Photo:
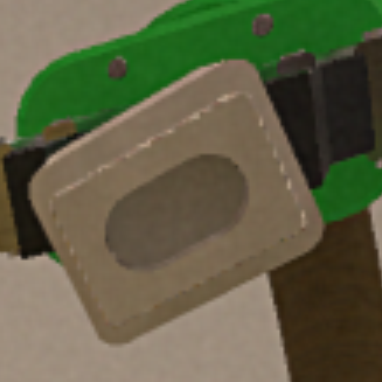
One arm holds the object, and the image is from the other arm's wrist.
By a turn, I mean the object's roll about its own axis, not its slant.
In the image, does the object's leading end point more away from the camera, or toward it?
Toward
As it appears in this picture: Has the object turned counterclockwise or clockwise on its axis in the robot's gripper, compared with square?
Counterclockwise
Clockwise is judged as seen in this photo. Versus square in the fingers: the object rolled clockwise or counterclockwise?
Counterclockwise
